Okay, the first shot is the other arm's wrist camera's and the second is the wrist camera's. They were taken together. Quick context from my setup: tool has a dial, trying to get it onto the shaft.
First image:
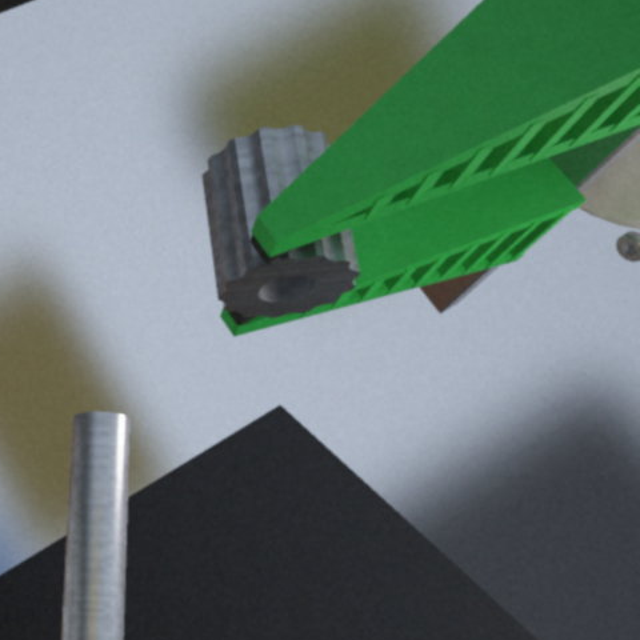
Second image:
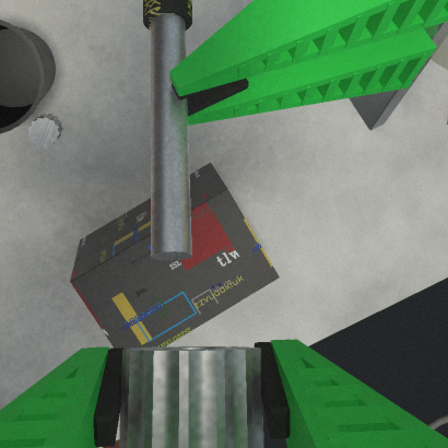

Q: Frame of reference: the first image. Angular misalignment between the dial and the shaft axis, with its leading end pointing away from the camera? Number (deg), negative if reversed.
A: -1.1

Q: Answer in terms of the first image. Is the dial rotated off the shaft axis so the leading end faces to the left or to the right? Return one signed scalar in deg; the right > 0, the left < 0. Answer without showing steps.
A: +6.4

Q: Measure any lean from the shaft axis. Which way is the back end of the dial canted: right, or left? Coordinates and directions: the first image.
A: It's canted left.

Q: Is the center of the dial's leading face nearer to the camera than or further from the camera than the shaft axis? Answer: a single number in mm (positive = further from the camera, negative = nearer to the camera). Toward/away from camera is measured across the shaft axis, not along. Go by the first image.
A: -1
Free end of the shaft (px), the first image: (101,419)
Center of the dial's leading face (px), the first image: (287,289)
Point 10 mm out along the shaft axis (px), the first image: (104,348)
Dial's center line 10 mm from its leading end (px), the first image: (277,225)
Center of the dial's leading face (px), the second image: (191,348)
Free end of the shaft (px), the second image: (171,256)
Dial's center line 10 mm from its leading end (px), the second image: (191,428)
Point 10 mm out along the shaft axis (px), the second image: (172,311)
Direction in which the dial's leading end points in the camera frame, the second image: [-0.01, -0.95, 0.32]
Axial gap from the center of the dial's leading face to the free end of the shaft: 18 mm
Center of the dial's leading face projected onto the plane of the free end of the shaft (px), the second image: (188,219)
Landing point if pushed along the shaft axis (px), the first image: (292,419)
